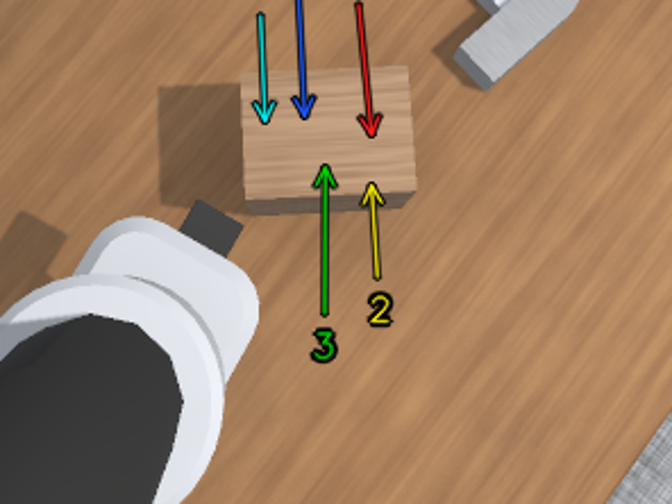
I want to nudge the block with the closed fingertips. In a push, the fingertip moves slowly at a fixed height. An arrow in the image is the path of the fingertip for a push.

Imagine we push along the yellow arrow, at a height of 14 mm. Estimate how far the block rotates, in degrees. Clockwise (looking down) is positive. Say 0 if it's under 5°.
-38
